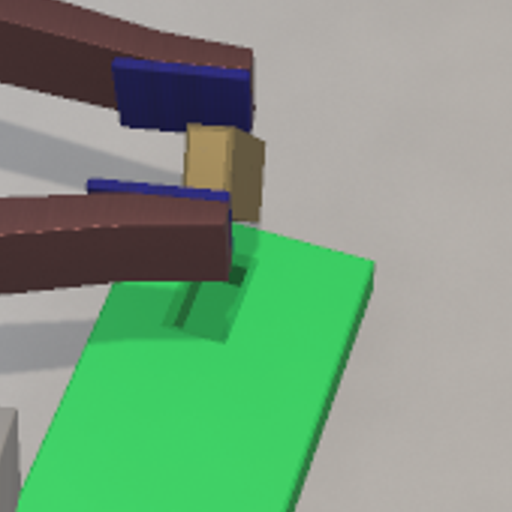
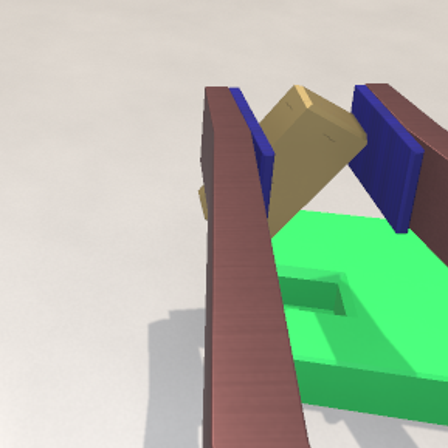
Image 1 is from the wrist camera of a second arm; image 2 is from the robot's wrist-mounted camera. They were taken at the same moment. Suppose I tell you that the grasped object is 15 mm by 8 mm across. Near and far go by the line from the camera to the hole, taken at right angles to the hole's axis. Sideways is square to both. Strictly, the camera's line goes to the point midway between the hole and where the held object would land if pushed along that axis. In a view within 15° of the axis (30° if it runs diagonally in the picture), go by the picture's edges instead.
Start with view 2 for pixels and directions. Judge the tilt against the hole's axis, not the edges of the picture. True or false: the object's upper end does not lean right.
false
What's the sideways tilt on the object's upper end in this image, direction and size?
Right, 31.8°
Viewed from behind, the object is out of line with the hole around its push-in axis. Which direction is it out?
Counterclockwise
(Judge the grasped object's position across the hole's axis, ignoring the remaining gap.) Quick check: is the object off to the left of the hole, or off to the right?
It's off to the left.
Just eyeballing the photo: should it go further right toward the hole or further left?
It should go further right.
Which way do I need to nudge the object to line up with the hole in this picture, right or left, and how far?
Right, 17 mm
